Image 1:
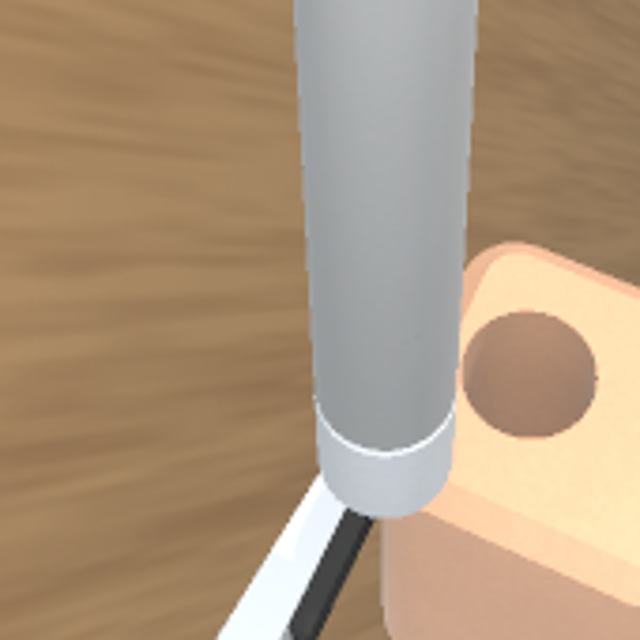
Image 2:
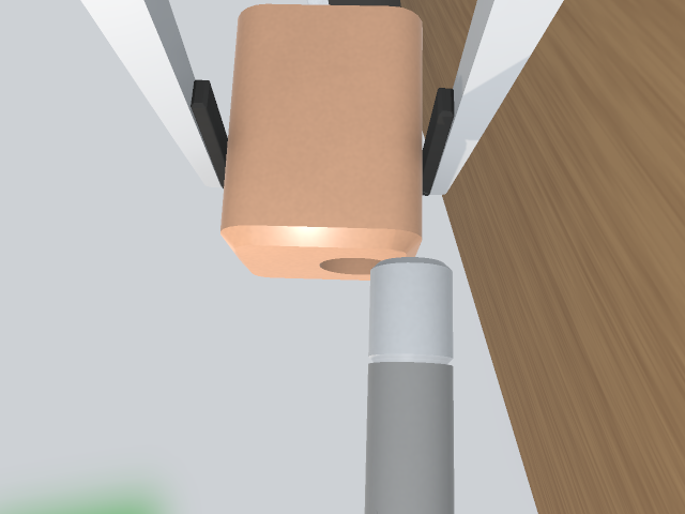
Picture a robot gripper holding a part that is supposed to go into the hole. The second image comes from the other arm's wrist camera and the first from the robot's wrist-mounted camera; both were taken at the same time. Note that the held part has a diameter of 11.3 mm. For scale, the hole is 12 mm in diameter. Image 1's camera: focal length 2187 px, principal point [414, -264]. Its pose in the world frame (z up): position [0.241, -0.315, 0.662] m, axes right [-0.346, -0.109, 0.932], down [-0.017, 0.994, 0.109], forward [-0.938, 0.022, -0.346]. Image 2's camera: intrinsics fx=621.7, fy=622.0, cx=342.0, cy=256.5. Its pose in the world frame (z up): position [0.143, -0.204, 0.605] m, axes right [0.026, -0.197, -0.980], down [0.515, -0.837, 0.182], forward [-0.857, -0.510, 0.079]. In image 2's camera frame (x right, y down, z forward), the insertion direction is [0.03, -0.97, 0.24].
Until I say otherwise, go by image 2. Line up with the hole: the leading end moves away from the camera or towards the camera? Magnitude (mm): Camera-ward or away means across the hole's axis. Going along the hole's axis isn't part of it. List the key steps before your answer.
Image 2: leading end at [411, 265], hole at [356, 266]
Image 1: leading end at [385, 457], hole at [529, 373]
Let g be the gap along the axis, d the offset away from image 2's camera, and s the offset to the right in image 2
s ≈ 8.2 mm
In image 2 it looks -0.5 mm out along the axis: 0.97 g + 0.22 d - 0.01 s = -0.5
In image 1 it looks -8.1 mm out along the axis: 0.44 g + 0.87 d + 0.23 s = -8.1
Solving: g = 2.5 mm, d = -12.7 mm
=> Away, 12.7 mm
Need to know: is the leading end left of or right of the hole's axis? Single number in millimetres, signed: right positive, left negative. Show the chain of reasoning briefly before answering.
Leading end at [411, 265], hole at [356, 266]
Gap along the axis ≈ 2.6 mm
Pushed straight in, it lands at [411, 247]
Its miss has a component of 54.2 px right
Scale that way ≈ 6.64 px/mm
Offset = 54.2 / 6.64 = 8.2 mm
=> 8.2
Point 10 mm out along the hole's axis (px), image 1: [534, 319]
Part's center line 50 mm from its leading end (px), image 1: [385, 136]
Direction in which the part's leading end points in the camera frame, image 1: [-0.01, 0.67, 0.74]
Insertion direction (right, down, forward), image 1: [-0.01, 0.67, 0.74]
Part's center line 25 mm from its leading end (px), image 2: [409, 452]
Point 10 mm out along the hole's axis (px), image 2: [354, 328]
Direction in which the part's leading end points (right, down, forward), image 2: [0.03, -0.97, 0.24]
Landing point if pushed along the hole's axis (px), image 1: [385, 470]
